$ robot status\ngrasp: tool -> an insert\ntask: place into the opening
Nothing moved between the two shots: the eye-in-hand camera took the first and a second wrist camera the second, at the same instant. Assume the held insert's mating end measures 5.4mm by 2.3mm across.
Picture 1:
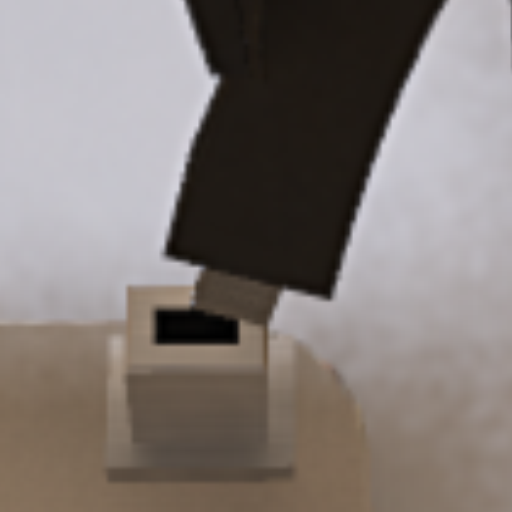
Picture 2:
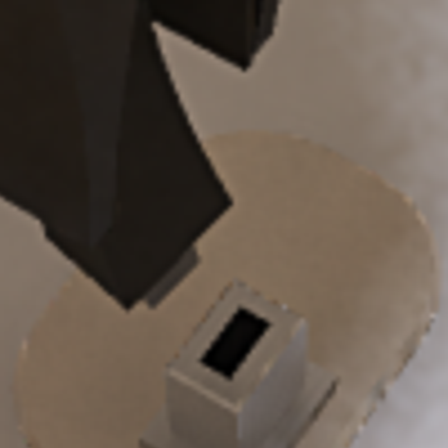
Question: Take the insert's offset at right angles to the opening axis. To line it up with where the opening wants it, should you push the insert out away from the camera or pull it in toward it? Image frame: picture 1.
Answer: Push out
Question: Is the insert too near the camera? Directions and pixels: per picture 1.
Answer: Yes
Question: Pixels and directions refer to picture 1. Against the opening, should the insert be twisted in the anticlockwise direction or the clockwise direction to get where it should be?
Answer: anticlockwise
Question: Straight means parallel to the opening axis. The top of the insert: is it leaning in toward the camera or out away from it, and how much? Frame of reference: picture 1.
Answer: In toward the camera, 2 degrees
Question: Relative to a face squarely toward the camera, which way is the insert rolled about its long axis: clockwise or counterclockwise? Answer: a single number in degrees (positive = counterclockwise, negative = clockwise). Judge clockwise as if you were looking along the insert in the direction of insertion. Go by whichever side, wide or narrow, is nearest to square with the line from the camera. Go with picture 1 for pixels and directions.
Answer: 6
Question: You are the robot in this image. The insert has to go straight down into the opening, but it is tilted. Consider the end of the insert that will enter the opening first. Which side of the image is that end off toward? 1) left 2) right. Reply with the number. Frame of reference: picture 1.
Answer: 1
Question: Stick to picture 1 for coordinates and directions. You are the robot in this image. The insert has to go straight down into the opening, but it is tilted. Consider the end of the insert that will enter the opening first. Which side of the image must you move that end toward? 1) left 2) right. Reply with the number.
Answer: 2
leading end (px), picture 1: [232, 303]
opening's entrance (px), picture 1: [196, 325]
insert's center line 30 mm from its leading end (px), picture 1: [317, 60]
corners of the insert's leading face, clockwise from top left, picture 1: [196, 278], [274, 298], [267, 328], [189, 308]
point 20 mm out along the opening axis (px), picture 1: [188, 179]
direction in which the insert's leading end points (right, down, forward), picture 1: [-0.28, 0.48, 0.83]
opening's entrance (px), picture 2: [235, 342]
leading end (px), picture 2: [166, 277]
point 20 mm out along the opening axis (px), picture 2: [228, 217]
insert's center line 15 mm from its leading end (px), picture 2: [130, 200]
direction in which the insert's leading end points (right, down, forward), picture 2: [0.14, 0.32, 0.94]
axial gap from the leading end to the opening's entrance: 11.0 mm
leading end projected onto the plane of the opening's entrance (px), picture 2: [173, 342]
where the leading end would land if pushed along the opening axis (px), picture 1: [234, 377]
